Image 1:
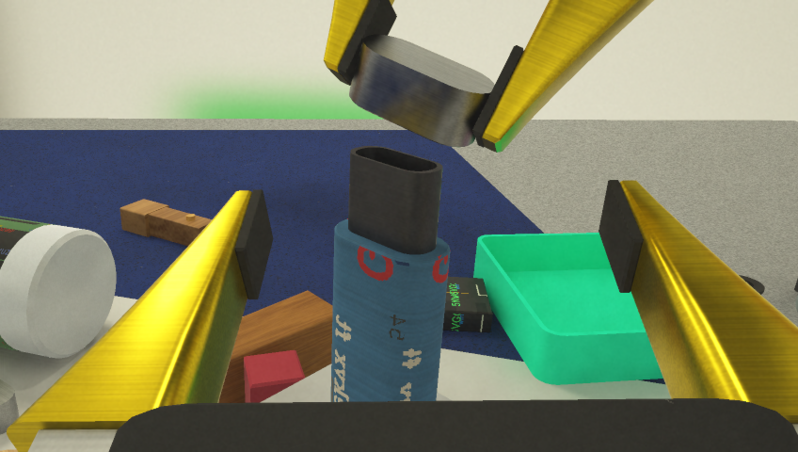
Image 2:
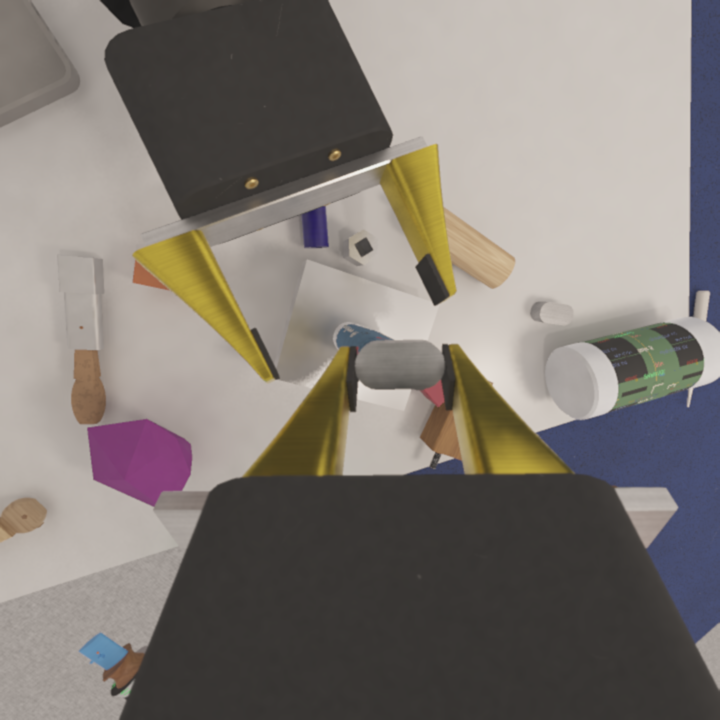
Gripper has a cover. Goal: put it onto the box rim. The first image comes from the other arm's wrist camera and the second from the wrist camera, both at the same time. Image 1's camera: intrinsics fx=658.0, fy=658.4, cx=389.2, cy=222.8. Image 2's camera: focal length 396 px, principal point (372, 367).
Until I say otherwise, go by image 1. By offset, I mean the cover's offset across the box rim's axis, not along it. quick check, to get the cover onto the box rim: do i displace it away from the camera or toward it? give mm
away from the camera, 9.7 mm
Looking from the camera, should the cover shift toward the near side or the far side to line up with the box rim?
Far side
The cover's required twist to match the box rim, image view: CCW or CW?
CW
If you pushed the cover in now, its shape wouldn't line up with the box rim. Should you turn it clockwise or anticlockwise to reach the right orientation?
Turn it clockwise.
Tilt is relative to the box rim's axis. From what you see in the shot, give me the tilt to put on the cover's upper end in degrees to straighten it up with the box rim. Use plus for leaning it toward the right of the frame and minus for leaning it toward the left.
-14°
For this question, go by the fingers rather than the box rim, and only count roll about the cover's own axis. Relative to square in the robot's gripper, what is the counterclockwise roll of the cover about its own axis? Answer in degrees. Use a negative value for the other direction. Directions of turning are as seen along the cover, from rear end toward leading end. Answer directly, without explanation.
0
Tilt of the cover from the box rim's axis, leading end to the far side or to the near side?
far side
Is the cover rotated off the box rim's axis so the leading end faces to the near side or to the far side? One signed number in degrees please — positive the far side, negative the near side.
10
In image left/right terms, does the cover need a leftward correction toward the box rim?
Yes
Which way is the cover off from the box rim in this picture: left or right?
right
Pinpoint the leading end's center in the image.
(411, 115)
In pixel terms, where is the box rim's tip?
(395, 158)
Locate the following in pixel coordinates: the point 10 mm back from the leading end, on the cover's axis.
(424, 75)
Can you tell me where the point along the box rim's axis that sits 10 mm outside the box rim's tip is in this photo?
(397, 119)
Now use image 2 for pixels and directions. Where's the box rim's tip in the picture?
(404, 372)
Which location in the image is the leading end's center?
(399, 361)
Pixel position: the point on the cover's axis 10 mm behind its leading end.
(399, 365)
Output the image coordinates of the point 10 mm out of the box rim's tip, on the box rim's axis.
(412, 378)
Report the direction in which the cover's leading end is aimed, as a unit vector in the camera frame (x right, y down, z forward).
[0.05, -0.14, 0.99]
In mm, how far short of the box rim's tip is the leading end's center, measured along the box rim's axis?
13.3 mm
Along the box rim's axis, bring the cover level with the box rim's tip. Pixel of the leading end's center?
(389, 355)
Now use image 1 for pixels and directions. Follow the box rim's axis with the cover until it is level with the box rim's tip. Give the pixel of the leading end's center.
(407, 170)
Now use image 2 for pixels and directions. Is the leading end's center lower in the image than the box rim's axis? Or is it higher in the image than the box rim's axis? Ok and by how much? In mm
higher, 7.8 mm
